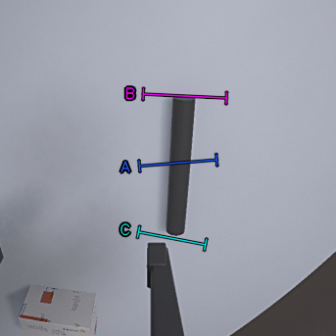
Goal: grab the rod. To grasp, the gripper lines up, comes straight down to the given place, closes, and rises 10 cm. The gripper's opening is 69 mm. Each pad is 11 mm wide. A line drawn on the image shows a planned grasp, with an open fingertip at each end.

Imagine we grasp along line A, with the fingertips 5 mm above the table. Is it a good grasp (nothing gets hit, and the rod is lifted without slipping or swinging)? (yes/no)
yes
